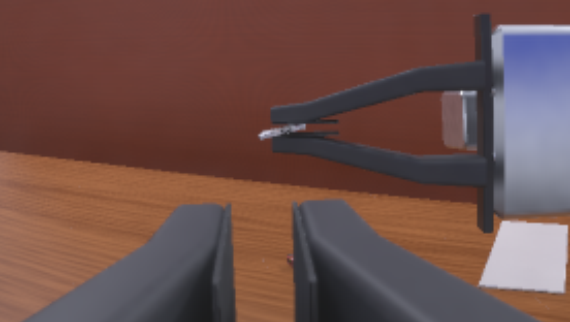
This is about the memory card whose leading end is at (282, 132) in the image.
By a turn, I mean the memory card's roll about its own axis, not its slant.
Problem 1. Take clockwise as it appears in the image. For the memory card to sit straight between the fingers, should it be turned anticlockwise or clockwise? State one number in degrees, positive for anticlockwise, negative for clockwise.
-13
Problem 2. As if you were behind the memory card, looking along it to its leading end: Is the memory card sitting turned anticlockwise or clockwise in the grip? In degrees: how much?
clockwise, 13°
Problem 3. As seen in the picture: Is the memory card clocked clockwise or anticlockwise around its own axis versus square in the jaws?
anticlockwise
